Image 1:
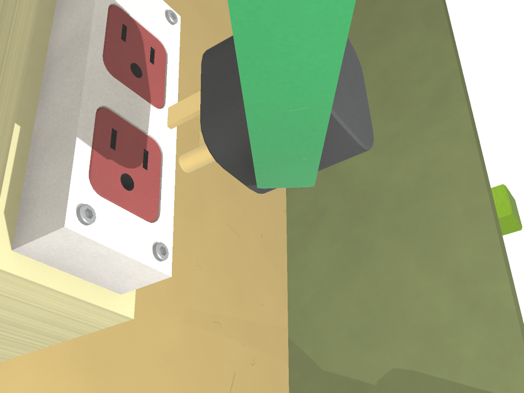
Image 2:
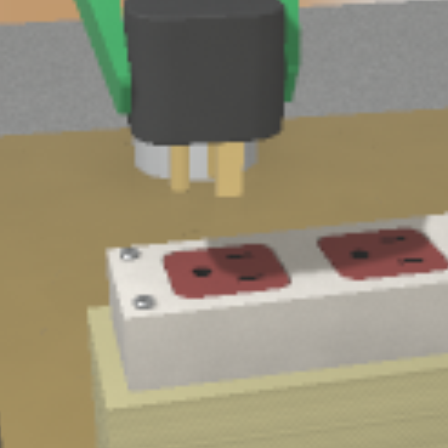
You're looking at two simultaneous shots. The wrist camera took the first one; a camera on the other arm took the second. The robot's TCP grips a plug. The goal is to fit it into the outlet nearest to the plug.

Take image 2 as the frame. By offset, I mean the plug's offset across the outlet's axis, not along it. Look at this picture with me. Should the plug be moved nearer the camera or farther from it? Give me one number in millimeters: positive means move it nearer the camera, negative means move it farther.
+1 mm

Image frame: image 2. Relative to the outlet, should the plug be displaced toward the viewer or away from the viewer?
Toward the viewer

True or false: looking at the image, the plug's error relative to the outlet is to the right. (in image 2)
False

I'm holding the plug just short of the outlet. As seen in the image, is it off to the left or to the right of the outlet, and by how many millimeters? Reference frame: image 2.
To the left, 5 mm

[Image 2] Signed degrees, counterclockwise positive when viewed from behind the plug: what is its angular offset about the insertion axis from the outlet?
-2
